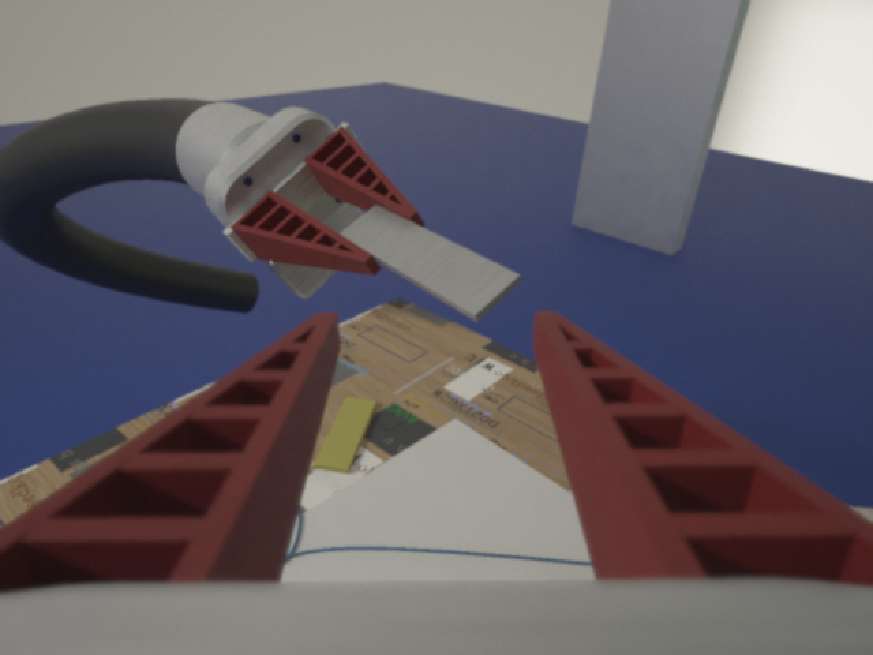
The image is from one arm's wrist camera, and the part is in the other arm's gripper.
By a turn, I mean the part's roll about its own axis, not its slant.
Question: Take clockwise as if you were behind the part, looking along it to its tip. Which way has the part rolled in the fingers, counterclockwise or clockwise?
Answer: counterclockwise

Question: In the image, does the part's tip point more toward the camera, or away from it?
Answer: toward
